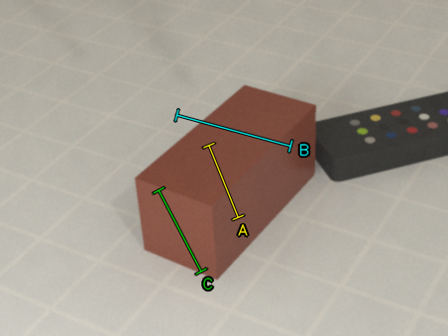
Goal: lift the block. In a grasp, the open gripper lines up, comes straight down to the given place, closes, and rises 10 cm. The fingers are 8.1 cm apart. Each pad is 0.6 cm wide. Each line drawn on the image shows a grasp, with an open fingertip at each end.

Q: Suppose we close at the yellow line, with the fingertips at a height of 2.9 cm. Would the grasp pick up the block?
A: No
